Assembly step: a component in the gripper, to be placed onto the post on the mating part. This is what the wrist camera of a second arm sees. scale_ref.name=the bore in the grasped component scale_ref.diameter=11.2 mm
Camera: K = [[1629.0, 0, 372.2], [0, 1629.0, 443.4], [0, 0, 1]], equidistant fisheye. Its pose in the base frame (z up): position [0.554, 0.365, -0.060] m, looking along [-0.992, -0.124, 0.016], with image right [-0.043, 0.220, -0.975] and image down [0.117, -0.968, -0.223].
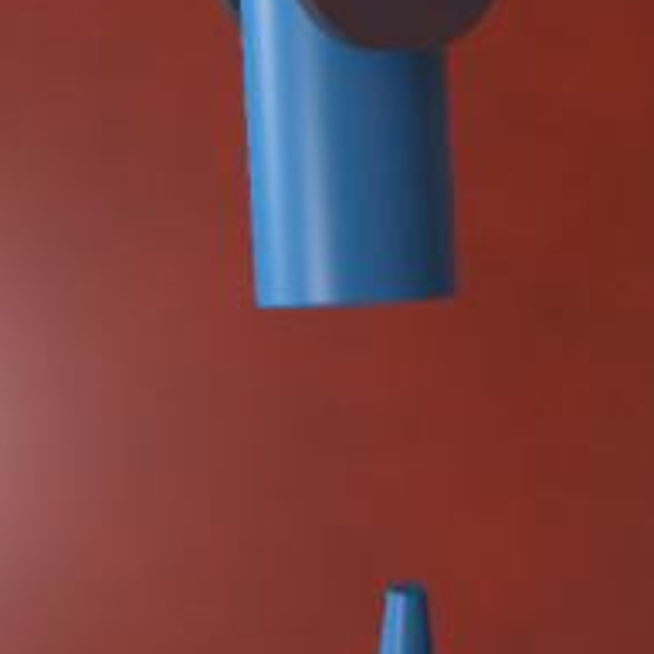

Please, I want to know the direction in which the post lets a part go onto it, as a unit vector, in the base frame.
[-0.14, -0.97, -0.22]
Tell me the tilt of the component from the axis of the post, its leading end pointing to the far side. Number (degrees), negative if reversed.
-8
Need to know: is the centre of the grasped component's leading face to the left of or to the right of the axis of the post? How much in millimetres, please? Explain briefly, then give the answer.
Leading end at (358, 302), post at (407, 589)
Gap along the axis ≈ 23.1 mm
Pushed straight on, it lands at (361, 596)
Its miss has a component of 46.4 px left
Scale that way ≈ 12.78 px/mm
Offset = 46.4 / 12.78 = 3.6 mm
So: Left, 3.6 mm
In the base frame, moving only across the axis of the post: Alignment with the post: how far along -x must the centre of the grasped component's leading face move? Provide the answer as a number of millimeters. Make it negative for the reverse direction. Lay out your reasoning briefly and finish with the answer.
Move right ≈ 3.6 mm, along [-0.04, 0.23, -0.97]
Move to the far side ≈ 1.6 mm, along [-0.99, 0.12, 0.07]
x: 3.6 × -0.04 + 1.6 × -0.99 = -1.7 mm
So: +1.7
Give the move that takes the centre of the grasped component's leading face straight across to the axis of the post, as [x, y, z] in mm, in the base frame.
[-1.7, 1.0, -3.4]
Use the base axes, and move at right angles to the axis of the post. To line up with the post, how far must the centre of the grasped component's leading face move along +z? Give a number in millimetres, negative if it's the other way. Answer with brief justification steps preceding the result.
Move right ≈ 3.6 mm, along [-0.04, 0.23, -0.97]
Move to the far side ≈ 1.6 mm, along [-0.99, 0.12, 0.07]
z: 3.6 × -0.97 + 1.6 × 0.07 = -3.4 mm
So: -3.4
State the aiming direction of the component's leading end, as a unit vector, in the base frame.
[-0.01, -0.96, -0.27]
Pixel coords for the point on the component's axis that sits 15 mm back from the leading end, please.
(347, 100)
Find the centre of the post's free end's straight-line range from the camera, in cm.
12.8 cm
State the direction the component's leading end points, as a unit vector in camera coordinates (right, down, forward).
[0.05, 0.99, 0.12]
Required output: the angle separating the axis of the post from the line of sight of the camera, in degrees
70 degrees
